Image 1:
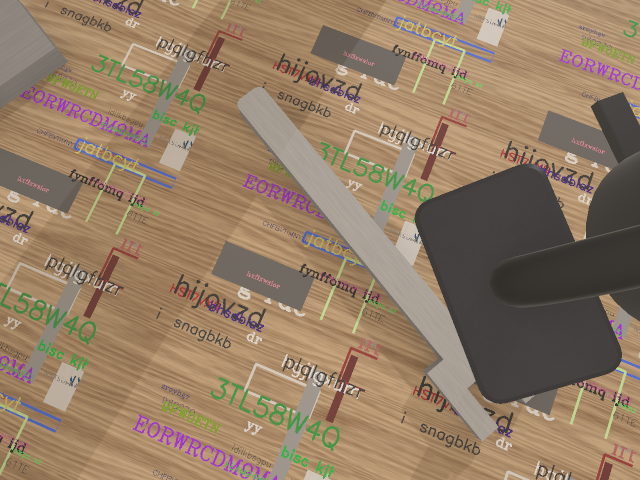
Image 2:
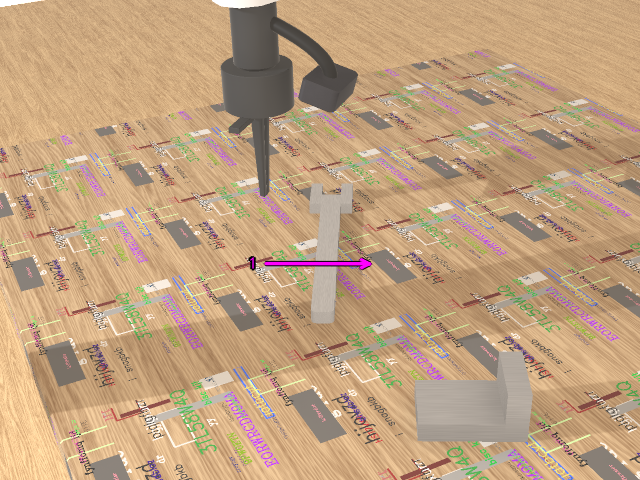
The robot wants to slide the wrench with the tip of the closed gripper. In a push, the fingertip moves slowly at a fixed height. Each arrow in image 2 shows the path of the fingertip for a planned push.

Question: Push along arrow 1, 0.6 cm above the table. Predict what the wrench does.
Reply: It slides, and turns counterclockwise by about 25° (seen from above).
